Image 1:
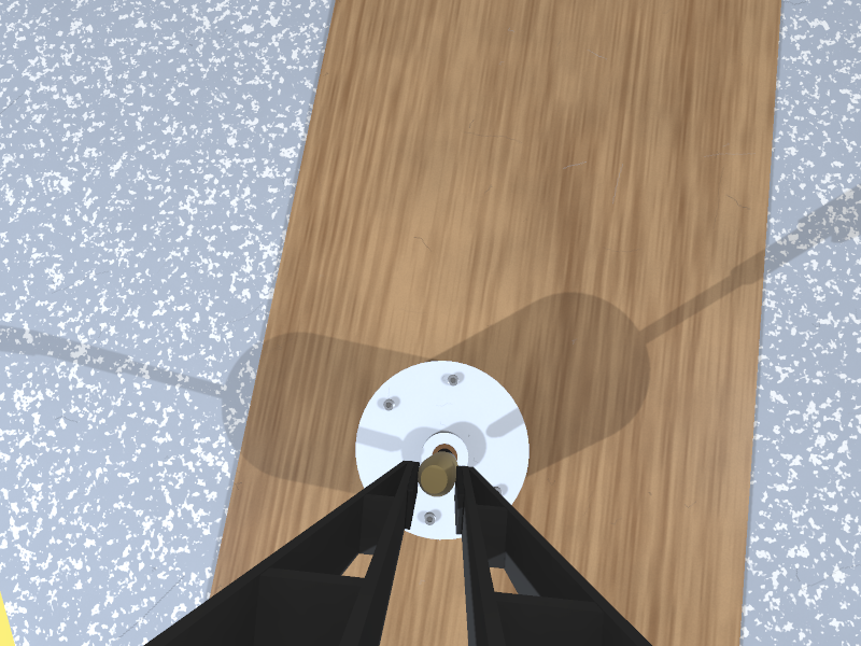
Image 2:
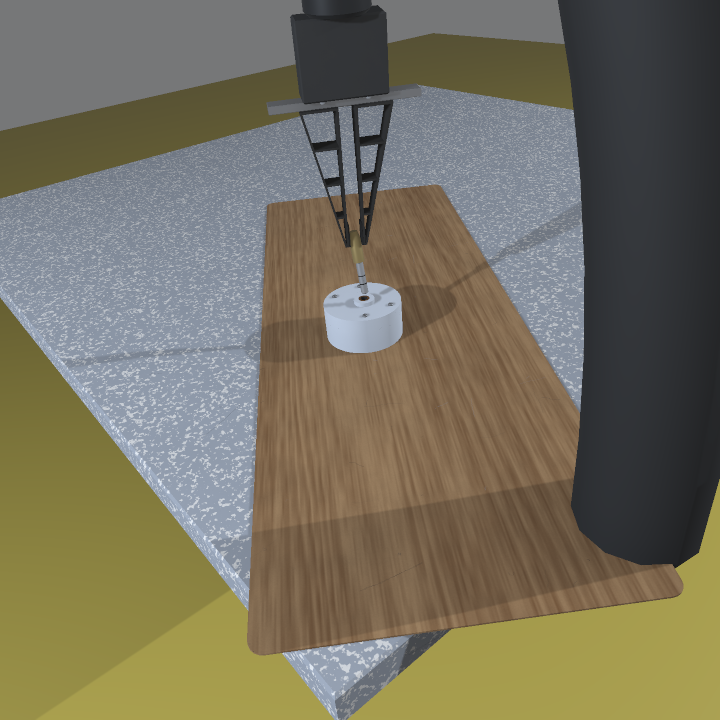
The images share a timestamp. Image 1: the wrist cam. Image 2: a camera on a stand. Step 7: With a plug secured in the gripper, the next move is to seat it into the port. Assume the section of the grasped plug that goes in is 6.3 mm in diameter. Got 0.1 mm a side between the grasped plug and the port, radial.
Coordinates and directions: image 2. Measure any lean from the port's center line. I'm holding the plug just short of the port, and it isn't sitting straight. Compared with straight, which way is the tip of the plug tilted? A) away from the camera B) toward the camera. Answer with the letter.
B

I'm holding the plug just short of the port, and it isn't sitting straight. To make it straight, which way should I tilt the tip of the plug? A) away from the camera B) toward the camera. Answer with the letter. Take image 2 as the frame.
A

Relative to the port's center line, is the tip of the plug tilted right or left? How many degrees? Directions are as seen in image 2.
right, 6 degrees

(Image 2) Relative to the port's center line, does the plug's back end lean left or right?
left

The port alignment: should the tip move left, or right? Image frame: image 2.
left

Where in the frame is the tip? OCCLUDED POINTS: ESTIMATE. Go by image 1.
(448, 461)

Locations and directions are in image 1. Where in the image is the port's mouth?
(444, 456)

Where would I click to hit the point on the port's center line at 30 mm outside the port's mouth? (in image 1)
(444, 477)

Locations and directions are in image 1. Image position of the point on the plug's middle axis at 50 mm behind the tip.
(436, 476)

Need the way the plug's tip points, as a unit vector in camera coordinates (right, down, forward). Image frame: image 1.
[0.10, 0.26, 0.96]

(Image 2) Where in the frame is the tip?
(365, 293)

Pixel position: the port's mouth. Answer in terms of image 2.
(363, 298)

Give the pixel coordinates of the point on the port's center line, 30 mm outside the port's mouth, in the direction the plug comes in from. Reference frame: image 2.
(361, 267)

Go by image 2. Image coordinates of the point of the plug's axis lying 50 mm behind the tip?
(354, 239)

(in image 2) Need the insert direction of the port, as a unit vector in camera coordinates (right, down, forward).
[0.08, 0.82, 0.56]

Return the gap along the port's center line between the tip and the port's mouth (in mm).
5.2 mm

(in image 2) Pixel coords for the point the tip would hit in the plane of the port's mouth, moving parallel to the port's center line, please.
(365, 298)

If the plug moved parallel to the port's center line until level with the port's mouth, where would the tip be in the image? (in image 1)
(448, 458)

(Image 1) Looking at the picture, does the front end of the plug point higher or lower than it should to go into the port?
lower

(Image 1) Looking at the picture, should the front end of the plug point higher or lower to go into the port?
higher
